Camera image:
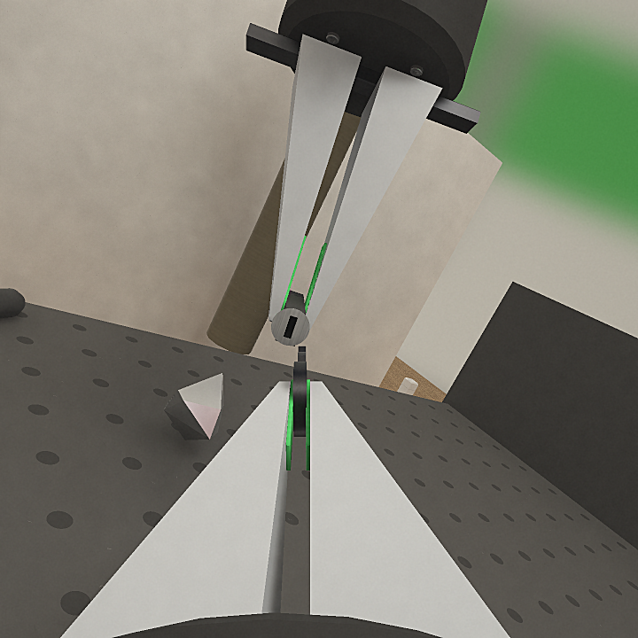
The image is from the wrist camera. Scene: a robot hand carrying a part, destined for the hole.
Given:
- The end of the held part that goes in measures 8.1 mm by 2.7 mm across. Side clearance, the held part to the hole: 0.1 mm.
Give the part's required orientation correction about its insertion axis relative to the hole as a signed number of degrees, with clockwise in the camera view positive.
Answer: 19°
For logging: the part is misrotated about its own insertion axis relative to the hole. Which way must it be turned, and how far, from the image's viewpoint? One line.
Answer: clockwise 19 degrees
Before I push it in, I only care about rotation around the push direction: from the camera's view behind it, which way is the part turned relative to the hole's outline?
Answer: Counterclockwise
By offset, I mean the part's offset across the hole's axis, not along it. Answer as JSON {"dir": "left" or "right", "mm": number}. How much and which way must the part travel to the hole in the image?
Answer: {"dir": "left", "mm": 4}
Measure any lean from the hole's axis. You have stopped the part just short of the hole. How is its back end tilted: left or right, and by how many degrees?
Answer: Left, 2°
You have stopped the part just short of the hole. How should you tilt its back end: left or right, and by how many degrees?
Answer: Right, 2°
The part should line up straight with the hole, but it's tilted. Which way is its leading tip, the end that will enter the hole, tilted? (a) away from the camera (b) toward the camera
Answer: b
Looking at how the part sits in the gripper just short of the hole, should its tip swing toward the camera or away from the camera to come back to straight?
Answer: Its tip should swing 5° away from the camera.
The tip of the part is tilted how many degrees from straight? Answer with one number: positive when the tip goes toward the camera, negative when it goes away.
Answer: +5°
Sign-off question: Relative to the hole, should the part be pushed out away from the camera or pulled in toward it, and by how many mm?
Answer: In toward the camera, 8 mm
